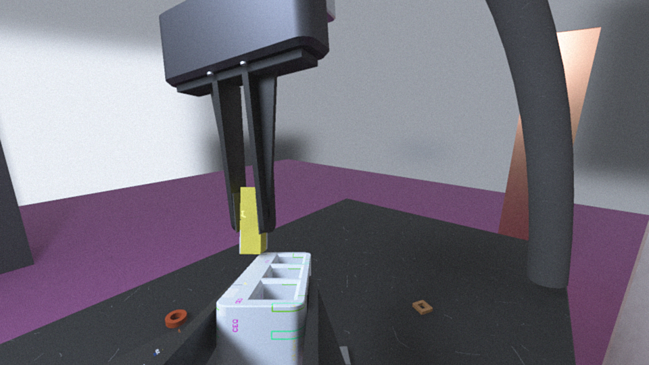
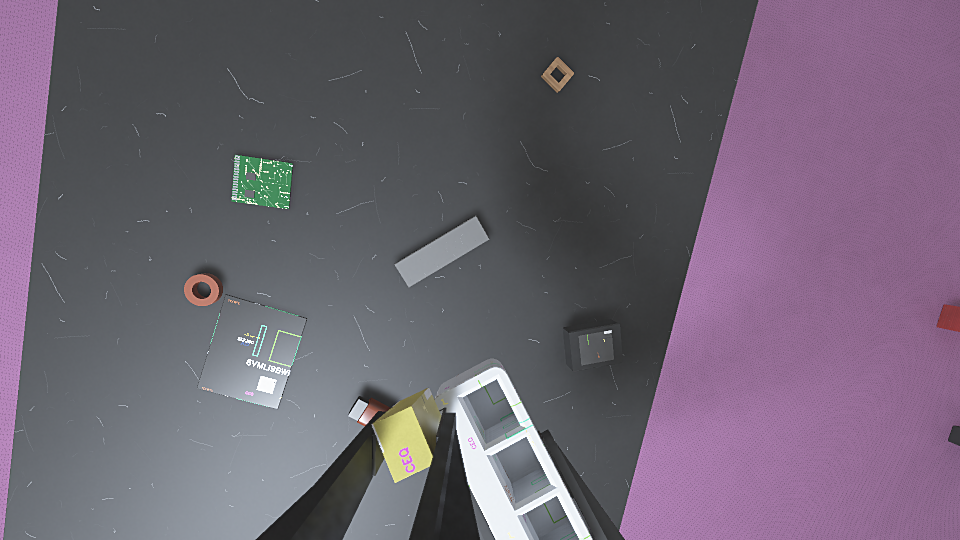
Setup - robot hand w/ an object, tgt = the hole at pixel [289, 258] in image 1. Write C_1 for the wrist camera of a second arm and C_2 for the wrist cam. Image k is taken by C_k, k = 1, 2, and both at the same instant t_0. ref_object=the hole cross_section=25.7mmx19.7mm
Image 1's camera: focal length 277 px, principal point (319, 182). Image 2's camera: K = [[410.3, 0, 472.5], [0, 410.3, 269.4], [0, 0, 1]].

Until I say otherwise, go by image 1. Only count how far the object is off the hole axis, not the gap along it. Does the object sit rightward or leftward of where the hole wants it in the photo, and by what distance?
Leftward, 28 mm
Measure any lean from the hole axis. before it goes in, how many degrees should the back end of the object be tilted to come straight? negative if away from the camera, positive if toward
+3°
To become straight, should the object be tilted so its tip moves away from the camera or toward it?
It should be tilted so its tip moves away from the camera.
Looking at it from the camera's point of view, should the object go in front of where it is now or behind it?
front
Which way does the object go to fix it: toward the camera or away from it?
Toward the camera, 20 mm.
